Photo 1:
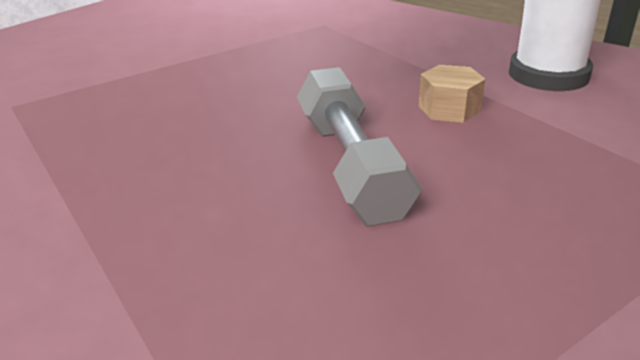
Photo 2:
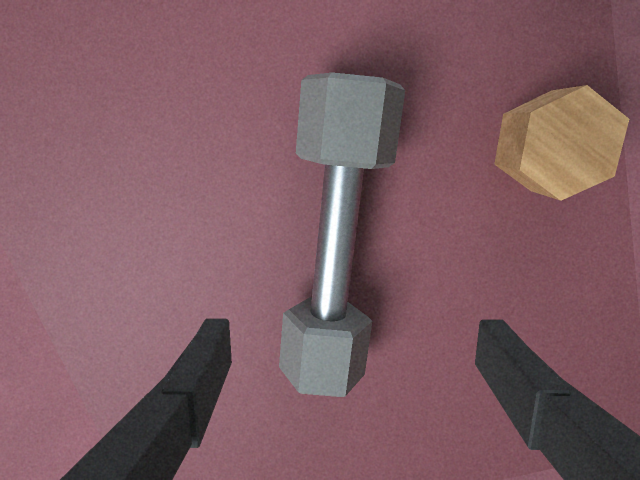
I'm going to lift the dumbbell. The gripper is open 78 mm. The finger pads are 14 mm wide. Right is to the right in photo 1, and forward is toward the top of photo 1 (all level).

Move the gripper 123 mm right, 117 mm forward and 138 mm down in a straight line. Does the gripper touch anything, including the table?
Yes.
